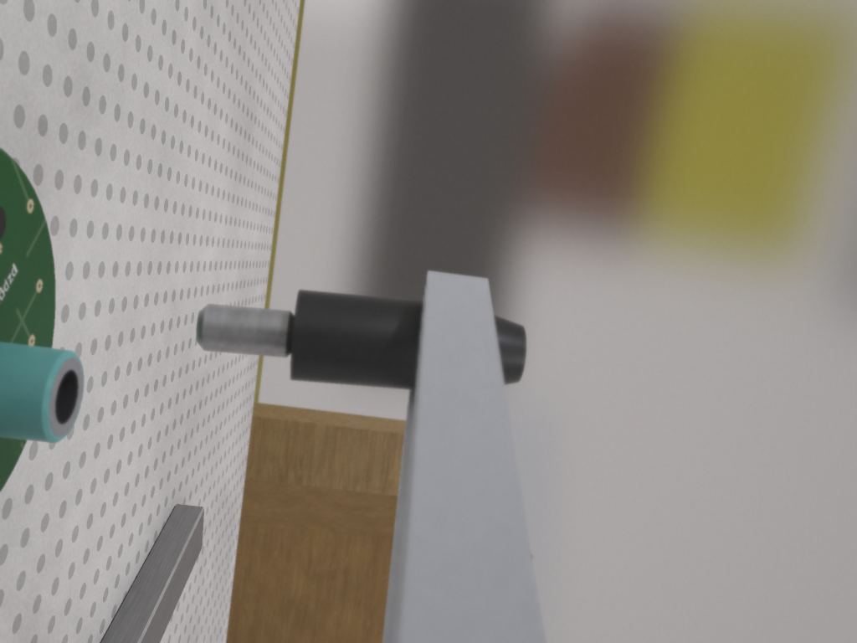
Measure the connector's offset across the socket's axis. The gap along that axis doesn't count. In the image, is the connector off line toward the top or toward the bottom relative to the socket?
Toward the top
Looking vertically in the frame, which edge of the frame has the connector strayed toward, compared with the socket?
The top edge
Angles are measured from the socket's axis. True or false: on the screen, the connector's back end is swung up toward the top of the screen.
True
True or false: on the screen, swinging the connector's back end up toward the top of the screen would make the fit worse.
True
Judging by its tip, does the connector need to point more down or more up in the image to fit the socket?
up
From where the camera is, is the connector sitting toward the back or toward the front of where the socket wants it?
back
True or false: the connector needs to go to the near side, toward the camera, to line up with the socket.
True
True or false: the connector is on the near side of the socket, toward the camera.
False
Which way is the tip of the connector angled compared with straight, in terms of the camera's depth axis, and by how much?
Toward the camera, 3°
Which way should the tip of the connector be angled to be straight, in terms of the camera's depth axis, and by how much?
Away from the camera, 3°
